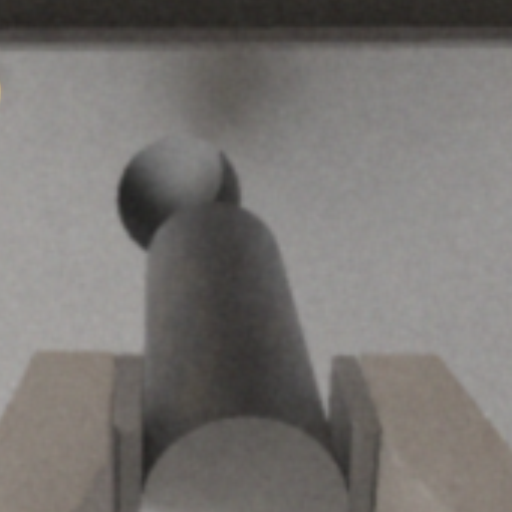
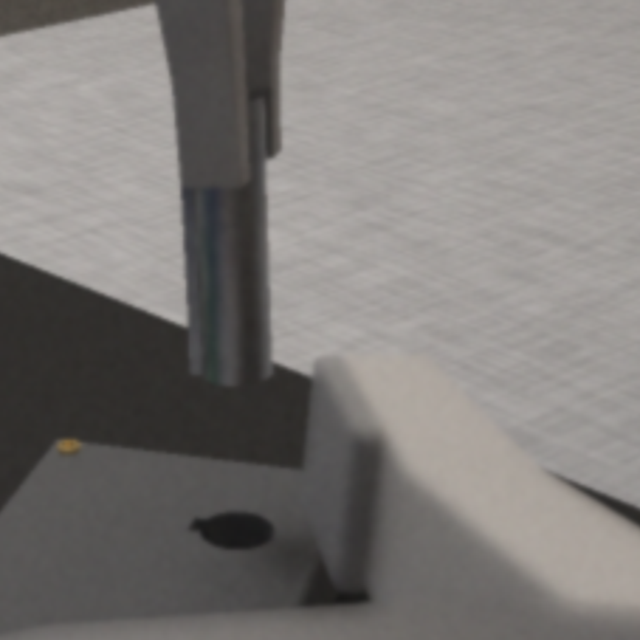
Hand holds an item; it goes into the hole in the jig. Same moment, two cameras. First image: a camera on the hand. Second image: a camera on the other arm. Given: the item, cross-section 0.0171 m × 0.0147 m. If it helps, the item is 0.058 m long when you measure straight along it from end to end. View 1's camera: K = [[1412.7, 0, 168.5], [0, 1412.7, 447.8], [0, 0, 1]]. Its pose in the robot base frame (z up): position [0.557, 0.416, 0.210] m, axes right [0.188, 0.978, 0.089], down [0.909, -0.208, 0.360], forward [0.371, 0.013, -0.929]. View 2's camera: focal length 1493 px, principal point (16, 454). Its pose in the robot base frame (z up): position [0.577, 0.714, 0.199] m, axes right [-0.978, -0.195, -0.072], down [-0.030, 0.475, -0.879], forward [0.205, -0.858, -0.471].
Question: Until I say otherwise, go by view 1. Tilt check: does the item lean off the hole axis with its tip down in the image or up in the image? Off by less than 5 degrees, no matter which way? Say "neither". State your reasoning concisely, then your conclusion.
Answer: Tip at (213, 268)
50 mm back along its center line: (238, 466)
If it were straight, that would be at (292, 430)
The difference has a component of 35.8 px down in the image
At about 12.4 px/mm, that's 35.8 / 12.4 = 2.9 mm
Its tail end leans asin(2.9 / 50) = 3° that way, so its tip points up in the image
So: neither

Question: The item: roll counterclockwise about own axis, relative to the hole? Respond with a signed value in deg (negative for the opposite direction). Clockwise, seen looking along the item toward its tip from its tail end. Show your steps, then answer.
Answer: Across its tip, its midline runs from (146, 268) to (281, 269)
Matched to the hole, that would run from (146, 268) to (281, 268)
So it's rolled about 0°
So: 0

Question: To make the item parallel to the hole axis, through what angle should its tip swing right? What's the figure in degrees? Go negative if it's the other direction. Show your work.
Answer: Tip at (213, 268)
50 mm back along its center line: (238, 466)
If it were straight, that would be at (292, 430)
The difference has a component of 52.5 px left
At about 13.18 px/mm, that's 52.5 / 13.18 = 4.0 mm
Its tail end leans asin(4.0 / 50) = 5° that way, so its tip points right
So: -5

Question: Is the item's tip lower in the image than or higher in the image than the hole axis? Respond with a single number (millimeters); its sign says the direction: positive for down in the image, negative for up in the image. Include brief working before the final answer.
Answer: Tip at (213, 268), hole at (179, 199)
Gap along the axis ≈ 38.8 mm
Pushed straight in, it lands at (179, 198)
Its miss has a component of 1.2 px up in the image
Scale that way ≈ 7.48 px/mm
Offset = 1.2 / 7.48 = 0.2 mm
So: -0.2

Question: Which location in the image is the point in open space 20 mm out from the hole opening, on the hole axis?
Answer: (194, 232)

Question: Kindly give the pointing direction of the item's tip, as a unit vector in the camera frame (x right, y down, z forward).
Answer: [-0.01, -0.42, 0.91]

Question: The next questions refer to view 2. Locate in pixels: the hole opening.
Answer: (237, 530)

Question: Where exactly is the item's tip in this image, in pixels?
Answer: (237, 373)

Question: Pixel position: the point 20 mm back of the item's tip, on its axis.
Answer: (233, 282)

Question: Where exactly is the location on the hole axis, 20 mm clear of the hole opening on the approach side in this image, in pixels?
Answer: (236, 451)

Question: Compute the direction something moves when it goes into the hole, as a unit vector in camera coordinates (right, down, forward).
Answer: [0.07, 0.88, 0.47]

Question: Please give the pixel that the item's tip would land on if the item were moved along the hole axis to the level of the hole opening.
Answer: (237, 530)

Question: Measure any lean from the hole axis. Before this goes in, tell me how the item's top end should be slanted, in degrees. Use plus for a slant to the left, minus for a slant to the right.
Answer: -2°

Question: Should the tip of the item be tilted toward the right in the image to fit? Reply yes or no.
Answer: no
